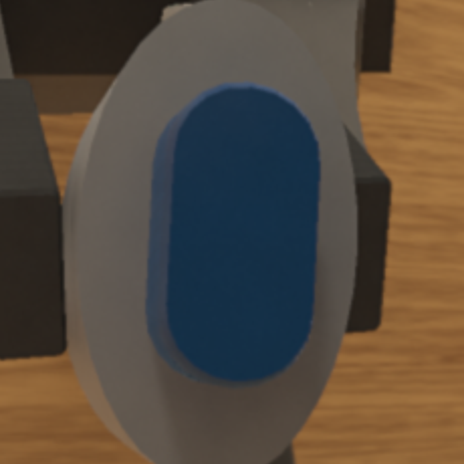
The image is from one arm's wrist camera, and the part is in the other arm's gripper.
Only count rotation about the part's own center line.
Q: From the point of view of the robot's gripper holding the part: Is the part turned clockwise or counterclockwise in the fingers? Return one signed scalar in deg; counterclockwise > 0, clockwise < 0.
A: +7
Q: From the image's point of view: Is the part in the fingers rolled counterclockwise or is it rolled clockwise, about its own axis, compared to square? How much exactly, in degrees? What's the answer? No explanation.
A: clockwise, 7°
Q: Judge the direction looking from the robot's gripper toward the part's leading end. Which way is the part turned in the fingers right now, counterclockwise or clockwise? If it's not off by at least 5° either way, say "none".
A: counterclockwise
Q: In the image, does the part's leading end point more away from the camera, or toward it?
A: toward
